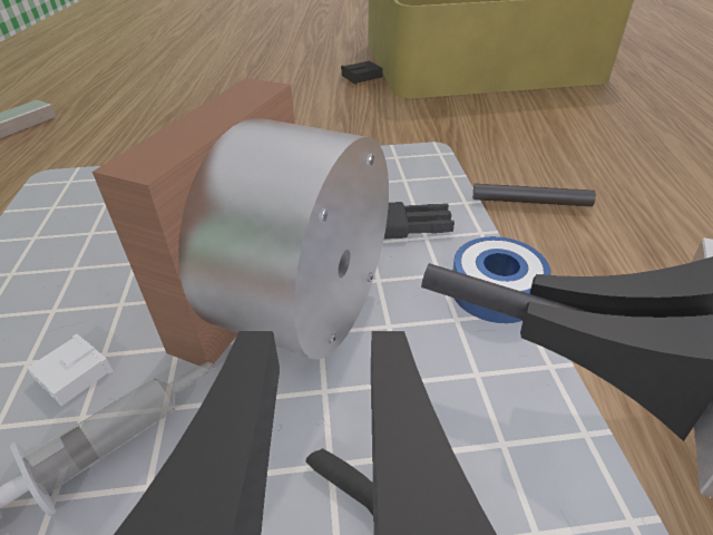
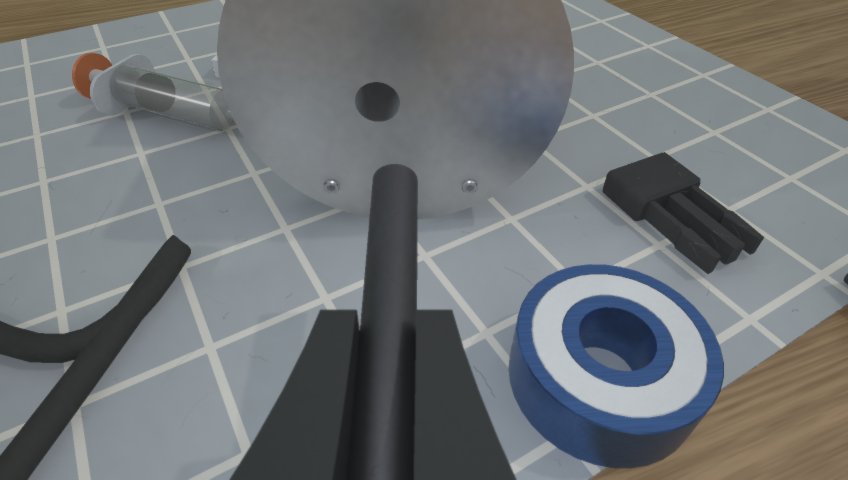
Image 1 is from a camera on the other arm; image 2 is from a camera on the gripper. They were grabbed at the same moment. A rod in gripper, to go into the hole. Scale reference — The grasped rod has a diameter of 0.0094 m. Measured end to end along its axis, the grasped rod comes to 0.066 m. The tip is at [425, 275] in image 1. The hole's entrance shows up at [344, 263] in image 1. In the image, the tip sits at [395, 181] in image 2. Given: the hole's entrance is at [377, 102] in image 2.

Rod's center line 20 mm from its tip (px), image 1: [479, 292]
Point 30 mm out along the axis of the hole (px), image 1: [420, 284]
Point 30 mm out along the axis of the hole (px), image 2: [368, 179]
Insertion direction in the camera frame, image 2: [0.00, -0.71, 0.70]
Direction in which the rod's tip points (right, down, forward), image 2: [0.00, -0.76, 0.65]
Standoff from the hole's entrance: 30.0 mm
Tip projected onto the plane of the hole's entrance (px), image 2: [399, 103]
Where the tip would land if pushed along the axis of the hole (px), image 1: [350, 255]
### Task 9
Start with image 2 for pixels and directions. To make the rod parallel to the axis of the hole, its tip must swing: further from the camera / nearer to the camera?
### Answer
Further
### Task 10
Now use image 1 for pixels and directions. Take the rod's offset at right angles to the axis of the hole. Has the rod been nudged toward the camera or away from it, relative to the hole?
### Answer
Away from it
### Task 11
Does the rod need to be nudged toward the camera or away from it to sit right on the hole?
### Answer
Toward it
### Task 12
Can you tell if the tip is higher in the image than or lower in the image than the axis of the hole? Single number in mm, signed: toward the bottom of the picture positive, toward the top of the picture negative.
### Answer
-3.4
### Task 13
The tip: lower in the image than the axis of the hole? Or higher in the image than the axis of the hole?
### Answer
Higher
